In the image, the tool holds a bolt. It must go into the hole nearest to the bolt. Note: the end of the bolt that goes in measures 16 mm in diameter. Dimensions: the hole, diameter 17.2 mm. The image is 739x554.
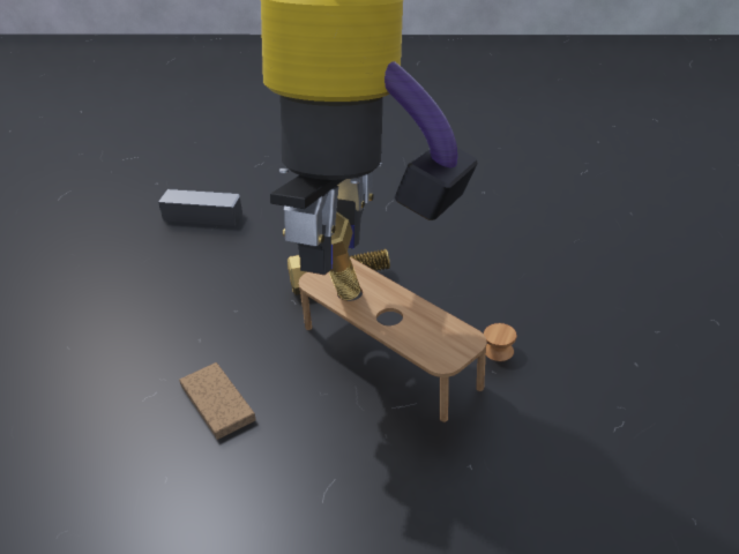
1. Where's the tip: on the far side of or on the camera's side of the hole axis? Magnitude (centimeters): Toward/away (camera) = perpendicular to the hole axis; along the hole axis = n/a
0.1 cm to the camera's side
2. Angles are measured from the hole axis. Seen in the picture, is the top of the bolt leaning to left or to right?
left
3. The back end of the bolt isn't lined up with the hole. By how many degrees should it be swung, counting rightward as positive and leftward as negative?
+8°
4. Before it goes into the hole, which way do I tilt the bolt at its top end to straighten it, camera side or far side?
Far side
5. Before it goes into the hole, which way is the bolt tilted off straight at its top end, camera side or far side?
Camera side
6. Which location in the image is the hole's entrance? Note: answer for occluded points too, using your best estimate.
[349, 292]
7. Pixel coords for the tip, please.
[349, 290]
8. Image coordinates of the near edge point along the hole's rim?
[350, 301]
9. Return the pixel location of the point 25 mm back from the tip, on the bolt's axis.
[341, 270]
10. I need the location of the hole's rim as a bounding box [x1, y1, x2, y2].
[337, 284, 362, 301]
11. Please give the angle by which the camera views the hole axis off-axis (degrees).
51
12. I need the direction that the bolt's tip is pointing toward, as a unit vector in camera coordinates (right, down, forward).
[0.17, 0.50, 0.85]
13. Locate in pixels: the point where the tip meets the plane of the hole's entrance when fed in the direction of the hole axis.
[349, 293]
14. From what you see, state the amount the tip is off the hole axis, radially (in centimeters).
0.1
